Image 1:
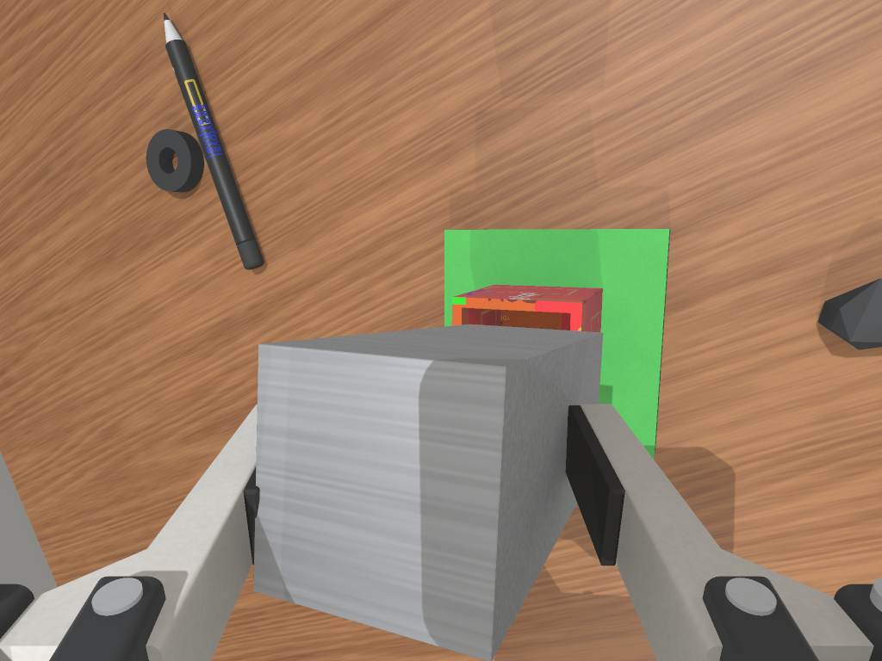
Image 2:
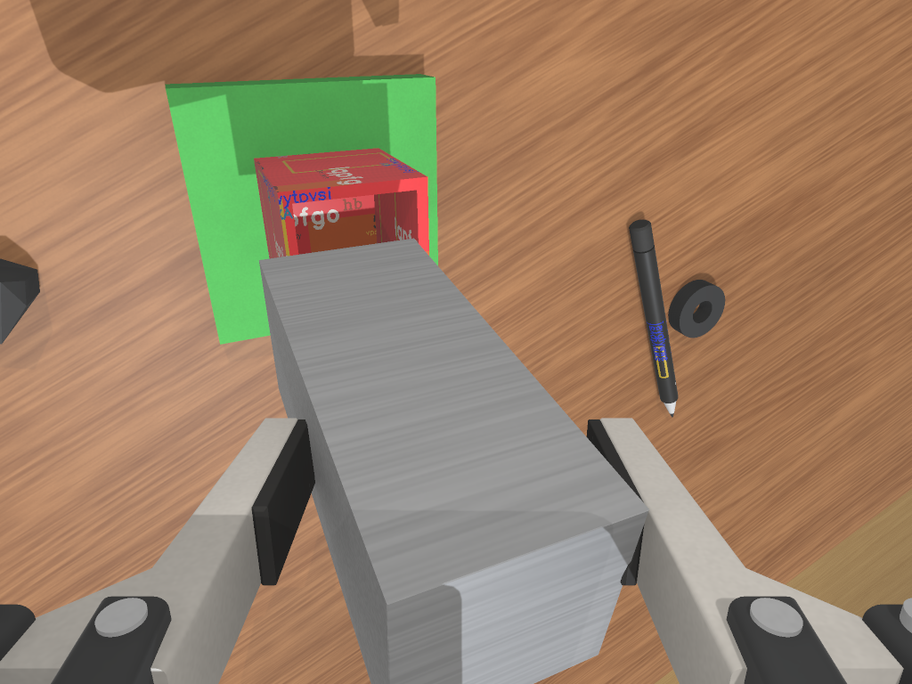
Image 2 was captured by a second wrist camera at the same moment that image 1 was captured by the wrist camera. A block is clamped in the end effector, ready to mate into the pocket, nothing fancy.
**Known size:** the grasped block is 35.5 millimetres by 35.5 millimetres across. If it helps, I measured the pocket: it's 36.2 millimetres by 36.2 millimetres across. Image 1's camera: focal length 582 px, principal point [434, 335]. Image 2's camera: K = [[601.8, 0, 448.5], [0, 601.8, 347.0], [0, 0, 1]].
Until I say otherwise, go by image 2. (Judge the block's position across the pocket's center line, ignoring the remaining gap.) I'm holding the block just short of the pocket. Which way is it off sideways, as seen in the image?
Left.

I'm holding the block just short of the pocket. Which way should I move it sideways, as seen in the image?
Right.

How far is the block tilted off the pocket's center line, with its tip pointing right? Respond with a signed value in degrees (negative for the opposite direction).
0

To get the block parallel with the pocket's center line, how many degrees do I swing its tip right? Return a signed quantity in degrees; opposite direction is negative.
0

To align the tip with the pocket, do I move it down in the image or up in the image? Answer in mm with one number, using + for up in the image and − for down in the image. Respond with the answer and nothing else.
1

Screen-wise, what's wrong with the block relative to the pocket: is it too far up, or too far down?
It's too far down on the screen.

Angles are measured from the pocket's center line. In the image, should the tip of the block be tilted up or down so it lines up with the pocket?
down

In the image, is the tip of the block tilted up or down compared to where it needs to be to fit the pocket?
up
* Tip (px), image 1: [529, 395]
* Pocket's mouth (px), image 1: [512, 364]
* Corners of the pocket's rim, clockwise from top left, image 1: [461, 307], [570, 313], [566, 424], [461, 411]
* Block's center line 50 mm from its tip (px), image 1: [463, 433]
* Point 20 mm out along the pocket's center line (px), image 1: [494, 379]
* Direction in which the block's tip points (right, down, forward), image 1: [0.40, -0.05, 0.92]
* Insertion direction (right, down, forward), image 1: [0.39, -0.17, 0.90]
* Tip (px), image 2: [344, 315]
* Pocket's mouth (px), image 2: [361, 257]
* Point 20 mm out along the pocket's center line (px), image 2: [382, 281]
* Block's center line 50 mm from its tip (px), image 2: [418, 454]
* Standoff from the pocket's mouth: 35 mm
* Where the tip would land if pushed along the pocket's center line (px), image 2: [313, 266]
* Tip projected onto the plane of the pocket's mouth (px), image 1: [556, 366]

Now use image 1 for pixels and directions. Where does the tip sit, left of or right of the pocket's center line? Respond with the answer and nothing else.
Right

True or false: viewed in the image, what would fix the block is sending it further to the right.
False

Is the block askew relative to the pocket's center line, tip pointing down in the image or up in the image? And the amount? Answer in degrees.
Down, 7°

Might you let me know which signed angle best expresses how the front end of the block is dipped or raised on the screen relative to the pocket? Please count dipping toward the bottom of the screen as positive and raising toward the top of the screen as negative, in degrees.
+7°
